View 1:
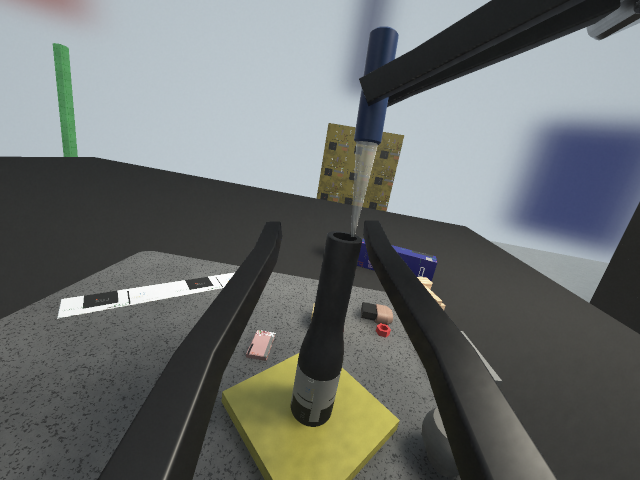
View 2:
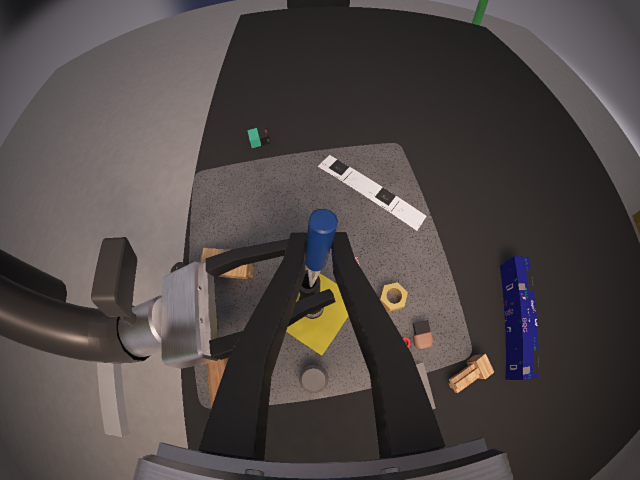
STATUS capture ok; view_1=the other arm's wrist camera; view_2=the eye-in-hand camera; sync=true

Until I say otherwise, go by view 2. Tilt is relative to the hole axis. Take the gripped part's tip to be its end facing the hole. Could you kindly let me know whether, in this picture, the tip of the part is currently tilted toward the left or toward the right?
The tip is tilted toward the left.

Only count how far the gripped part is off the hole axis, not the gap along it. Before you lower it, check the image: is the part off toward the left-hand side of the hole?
No

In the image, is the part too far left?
No

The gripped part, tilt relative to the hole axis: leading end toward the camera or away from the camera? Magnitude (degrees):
2° toward

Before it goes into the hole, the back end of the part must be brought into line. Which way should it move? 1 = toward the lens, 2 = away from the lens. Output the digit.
1

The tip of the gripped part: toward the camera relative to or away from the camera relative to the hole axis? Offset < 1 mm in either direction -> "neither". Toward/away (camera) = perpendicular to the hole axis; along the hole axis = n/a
Toward

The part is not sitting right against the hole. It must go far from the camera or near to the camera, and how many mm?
Far from the camera, by 4 mm.

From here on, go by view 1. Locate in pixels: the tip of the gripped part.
(352, 236)

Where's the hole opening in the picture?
(344, 236)

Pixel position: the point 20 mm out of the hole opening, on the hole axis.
(351, 201)

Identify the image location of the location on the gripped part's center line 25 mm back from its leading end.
(359, 191)

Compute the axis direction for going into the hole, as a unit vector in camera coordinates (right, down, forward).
[-0.16, 0.95, 0.27]

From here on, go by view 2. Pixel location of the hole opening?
(308, 281)

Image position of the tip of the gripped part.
(311, 285)

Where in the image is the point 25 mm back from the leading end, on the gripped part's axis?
(313, 275)

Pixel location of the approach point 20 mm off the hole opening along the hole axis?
(307, 273)

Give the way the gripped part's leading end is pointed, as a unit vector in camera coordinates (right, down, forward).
[-0.09, 0.46, 0.88]

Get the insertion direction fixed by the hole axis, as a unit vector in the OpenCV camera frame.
[0.00, 0.42, 0.91]

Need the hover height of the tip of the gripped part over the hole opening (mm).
0

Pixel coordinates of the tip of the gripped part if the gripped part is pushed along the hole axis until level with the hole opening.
(311, 285)

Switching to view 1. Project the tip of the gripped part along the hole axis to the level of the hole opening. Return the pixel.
(352, 237)
